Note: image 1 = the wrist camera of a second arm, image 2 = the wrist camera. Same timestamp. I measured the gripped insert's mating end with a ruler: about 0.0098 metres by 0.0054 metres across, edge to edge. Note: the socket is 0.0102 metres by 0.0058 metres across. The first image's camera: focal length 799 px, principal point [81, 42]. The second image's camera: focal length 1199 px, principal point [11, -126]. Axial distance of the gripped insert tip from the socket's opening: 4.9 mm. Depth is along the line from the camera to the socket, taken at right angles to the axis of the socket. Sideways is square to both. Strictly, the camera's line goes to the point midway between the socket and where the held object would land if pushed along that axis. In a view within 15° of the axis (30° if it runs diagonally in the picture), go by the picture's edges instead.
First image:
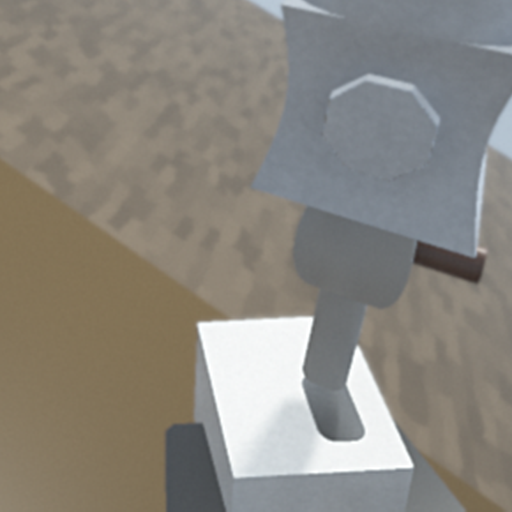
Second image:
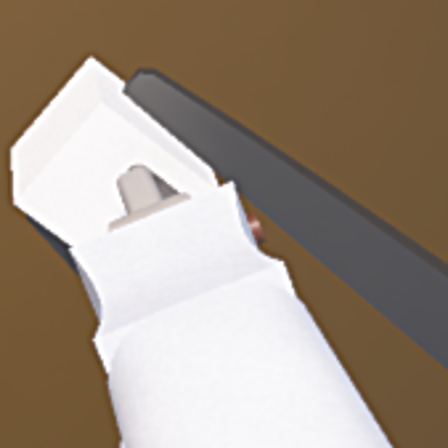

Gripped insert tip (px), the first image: [329, 360]
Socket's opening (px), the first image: [332, 406]
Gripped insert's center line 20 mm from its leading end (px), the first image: [359, 230]
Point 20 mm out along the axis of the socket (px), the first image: [349, 279]
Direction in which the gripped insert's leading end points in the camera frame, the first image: [-0.05, 0.91, 0.42]
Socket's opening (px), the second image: [149, 192]
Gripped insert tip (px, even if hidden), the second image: [140, 197]
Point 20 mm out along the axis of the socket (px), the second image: [170, 262]
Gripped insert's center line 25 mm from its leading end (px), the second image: [176, 281]
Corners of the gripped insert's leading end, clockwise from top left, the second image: [113, 176], [145, 163], [167, 218], [135, 231]
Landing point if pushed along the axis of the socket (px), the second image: [136, 182]
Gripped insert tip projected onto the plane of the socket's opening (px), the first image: [325, 388]
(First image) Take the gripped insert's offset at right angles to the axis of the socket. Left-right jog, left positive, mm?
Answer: -1 mm
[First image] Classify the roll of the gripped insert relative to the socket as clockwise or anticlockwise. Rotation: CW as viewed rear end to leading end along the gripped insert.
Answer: Clockwise
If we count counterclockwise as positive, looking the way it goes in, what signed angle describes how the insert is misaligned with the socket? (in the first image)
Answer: -30°
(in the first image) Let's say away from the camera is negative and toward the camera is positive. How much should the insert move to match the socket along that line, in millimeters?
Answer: +2 mm
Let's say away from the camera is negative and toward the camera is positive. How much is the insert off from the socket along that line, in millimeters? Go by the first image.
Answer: -2 mm
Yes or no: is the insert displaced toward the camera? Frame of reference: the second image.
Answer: Yes
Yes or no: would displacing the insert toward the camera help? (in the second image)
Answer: No
